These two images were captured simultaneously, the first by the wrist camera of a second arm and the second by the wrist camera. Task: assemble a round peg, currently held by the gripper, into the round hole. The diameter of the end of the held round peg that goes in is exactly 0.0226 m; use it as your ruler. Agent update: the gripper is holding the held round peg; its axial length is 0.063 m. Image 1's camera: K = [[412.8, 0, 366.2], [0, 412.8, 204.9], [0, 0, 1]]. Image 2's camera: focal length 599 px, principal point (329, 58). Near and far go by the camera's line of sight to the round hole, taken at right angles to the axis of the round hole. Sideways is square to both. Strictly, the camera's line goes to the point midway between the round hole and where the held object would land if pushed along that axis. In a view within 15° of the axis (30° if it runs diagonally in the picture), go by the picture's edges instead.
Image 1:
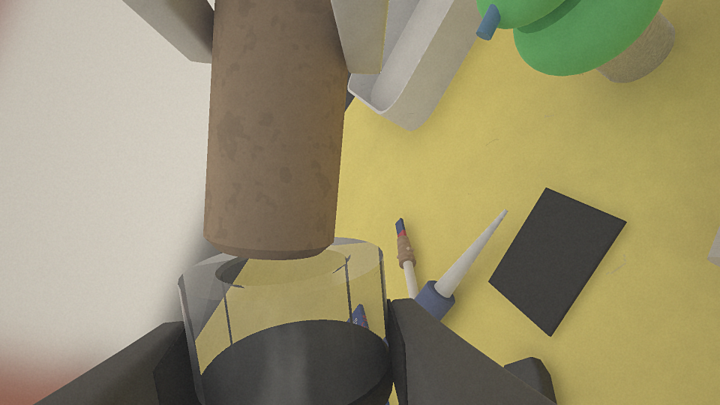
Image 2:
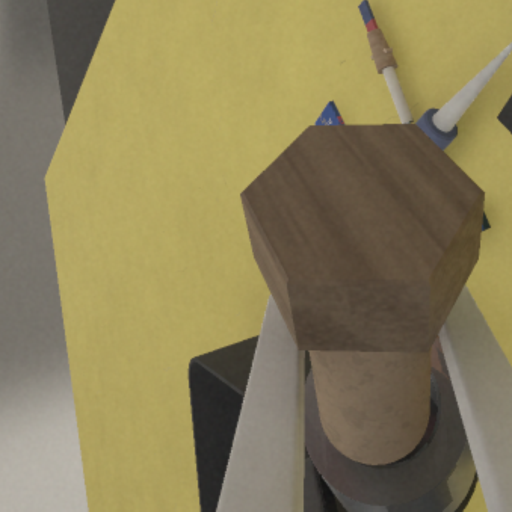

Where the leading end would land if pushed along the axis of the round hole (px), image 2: (377, 415)
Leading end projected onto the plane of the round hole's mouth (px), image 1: (272, 266)
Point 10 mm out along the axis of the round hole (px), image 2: (374, 381)
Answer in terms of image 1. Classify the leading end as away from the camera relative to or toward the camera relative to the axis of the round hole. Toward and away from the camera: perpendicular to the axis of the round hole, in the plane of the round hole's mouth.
Toward
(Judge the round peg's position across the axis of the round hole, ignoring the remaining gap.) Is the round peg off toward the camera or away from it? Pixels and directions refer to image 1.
toward
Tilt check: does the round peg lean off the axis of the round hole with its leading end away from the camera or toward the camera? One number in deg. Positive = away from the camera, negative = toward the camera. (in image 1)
-1
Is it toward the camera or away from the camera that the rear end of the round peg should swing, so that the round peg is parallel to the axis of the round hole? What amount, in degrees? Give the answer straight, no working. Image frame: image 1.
Toward, 1 degree
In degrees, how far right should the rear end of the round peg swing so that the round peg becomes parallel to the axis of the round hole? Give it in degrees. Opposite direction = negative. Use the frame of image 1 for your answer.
-10
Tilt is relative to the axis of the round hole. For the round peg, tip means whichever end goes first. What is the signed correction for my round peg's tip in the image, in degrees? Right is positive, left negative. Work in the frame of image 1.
10°
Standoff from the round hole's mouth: 3.5 mm
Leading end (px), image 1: (270, 247)
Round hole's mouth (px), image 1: (284, 261)
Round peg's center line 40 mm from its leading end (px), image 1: (285, 15)
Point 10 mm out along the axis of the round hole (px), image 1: (278, 208)
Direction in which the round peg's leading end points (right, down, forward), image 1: [-0.09, 0.99, 0.10]
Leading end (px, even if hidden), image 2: (374, 408)
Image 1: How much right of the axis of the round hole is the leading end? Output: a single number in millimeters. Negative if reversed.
-2.3
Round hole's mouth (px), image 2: (383, 402)
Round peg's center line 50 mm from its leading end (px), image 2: (363, 249)
